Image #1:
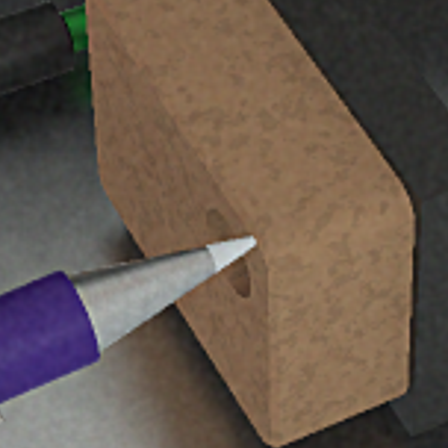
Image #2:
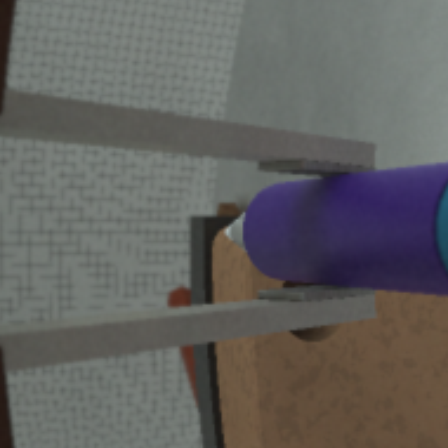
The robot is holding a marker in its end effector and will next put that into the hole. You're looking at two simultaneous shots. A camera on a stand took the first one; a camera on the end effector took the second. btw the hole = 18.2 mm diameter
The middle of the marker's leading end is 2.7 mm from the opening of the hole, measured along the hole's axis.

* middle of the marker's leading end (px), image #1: [253, 240]
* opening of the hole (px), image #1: [228, 253]
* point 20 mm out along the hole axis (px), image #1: [132, 292]
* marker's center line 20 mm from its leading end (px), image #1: [153, 283]
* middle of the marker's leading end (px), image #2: [228, 232]
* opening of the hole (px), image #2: [313, 302]
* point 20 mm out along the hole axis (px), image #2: [347, 308]
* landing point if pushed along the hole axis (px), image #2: [225, 232]
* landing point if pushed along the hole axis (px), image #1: [266, 235]
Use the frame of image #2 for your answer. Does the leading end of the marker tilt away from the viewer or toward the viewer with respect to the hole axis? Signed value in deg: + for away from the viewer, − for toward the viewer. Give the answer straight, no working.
-1
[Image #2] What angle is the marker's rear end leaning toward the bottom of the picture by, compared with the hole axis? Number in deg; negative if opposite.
0
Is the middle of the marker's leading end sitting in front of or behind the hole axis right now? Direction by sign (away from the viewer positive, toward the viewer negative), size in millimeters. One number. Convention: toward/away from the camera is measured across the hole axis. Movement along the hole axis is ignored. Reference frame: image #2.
-24.3
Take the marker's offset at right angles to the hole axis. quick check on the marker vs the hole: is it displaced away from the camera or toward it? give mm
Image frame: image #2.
toward the camera, 24.3 mm
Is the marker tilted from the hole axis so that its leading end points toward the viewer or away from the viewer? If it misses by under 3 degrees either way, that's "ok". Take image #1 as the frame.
ok
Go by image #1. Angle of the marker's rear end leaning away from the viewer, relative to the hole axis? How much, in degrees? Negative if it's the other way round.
1
